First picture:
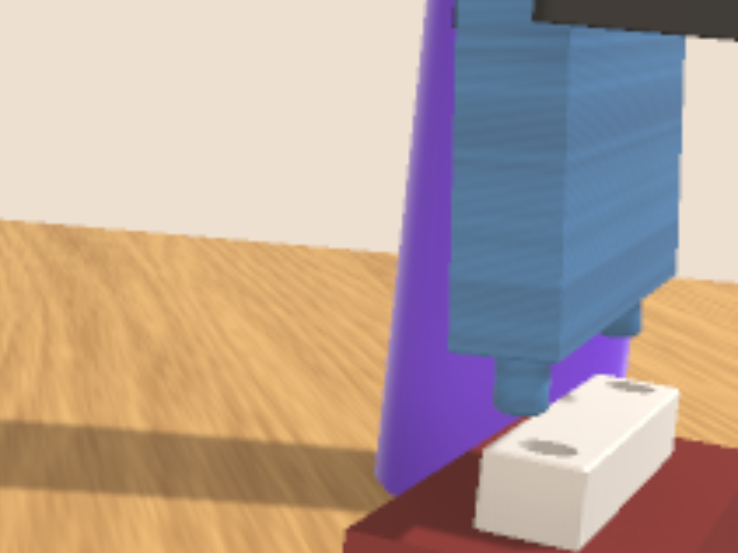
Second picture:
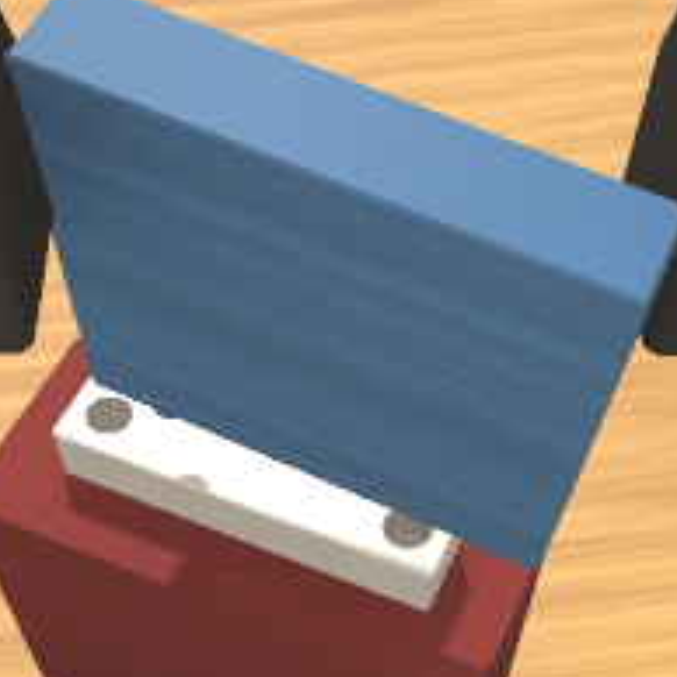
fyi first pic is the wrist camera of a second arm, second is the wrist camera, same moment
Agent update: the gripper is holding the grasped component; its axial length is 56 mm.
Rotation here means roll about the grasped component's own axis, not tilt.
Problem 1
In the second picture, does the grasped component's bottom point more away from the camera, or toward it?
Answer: Away
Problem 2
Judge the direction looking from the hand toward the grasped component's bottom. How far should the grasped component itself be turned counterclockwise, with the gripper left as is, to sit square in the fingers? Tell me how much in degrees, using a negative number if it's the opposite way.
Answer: 25.0
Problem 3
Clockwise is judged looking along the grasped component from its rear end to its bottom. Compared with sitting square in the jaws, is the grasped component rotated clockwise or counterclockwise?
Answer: Clockwise
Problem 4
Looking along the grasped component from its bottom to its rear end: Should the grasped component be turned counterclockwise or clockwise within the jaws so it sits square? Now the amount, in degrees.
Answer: Clockwise, 25.0°
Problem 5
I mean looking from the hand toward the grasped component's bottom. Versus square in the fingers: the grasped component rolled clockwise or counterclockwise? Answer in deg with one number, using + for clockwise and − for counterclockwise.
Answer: 25.0
